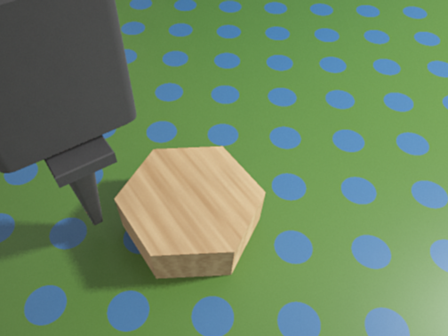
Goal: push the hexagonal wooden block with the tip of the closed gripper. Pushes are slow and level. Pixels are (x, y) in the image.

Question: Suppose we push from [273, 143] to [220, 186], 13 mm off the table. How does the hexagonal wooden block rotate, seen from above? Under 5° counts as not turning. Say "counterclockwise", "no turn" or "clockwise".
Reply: no turn
